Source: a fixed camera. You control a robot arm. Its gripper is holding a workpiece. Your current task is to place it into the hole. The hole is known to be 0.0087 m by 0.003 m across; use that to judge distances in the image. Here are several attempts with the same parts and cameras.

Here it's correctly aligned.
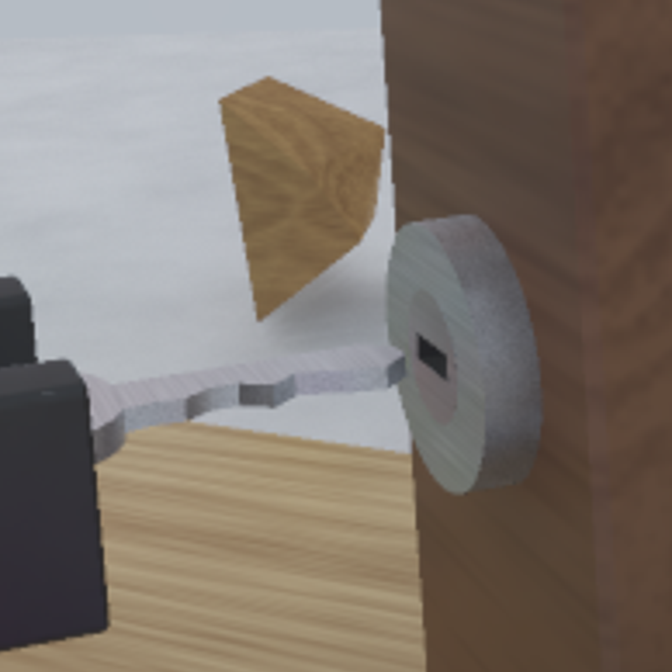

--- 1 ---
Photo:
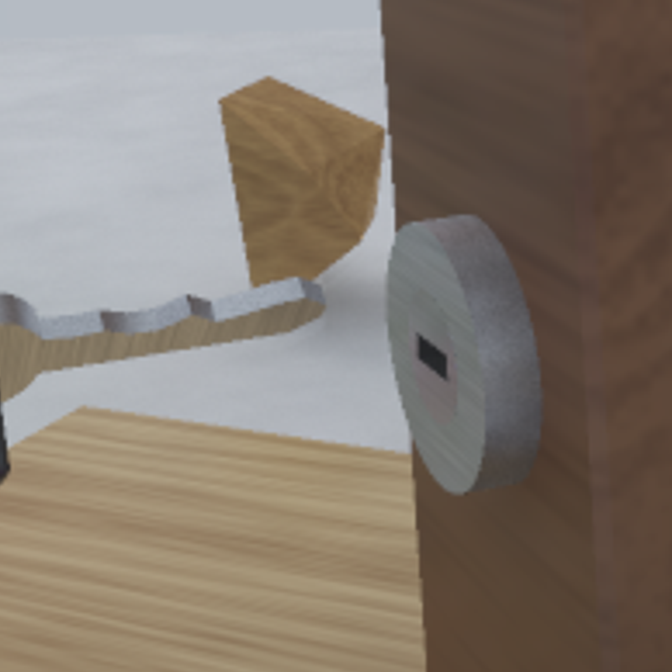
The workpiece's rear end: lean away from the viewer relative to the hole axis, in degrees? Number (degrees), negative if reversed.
-2.4
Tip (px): (321, 300)

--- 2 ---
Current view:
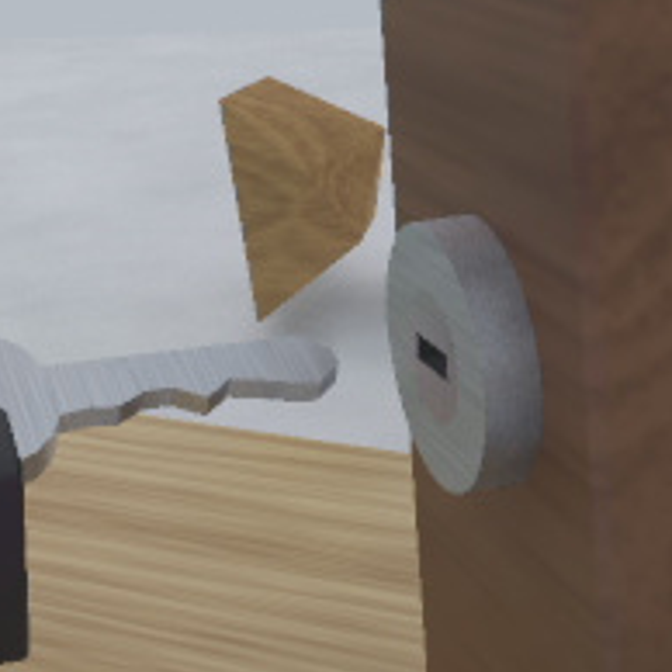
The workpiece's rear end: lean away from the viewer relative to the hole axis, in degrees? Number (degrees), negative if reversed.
-4.6
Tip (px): (333, 364)
